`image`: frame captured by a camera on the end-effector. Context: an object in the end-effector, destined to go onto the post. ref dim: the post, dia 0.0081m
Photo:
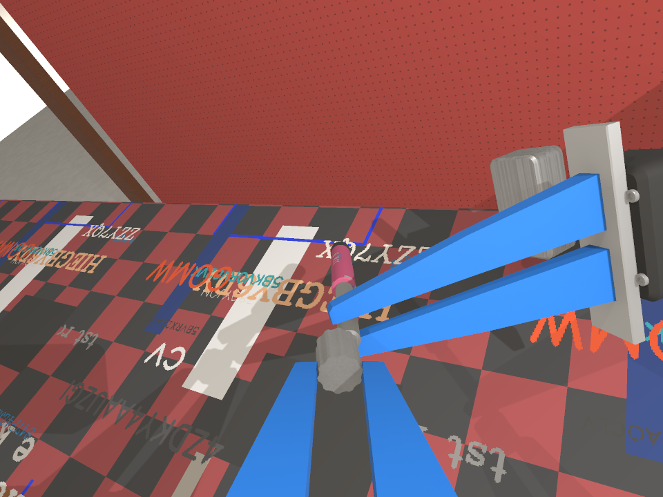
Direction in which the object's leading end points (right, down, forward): [-0.07, -0.35, 0.93]
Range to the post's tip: 15.7 cm
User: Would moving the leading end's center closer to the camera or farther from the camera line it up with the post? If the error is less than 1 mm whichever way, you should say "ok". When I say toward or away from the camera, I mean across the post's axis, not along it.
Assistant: ok
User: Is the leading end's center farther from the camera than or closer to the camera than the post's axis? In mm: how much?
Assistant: 0.4 mm closer
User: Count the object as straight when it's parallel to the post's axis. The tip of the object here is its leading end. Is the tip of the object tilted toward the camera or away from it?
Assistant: toward
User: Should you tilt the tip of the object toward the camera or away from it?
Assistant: away
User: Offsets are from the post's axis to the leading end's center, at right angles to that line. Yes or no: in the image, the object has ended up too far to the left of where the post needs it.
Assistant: Yes
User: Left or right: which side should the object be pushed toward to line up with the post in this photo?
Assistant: right
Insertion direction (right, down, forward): [-0.01, -0.25, 0.97]
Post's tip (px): (349, 341)
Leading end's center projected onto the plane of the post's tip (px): (336, 341)
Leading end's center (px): (336, 345)
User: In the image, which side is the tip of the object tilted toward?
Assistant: Left
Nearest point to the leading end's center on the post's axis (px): (349, 346)
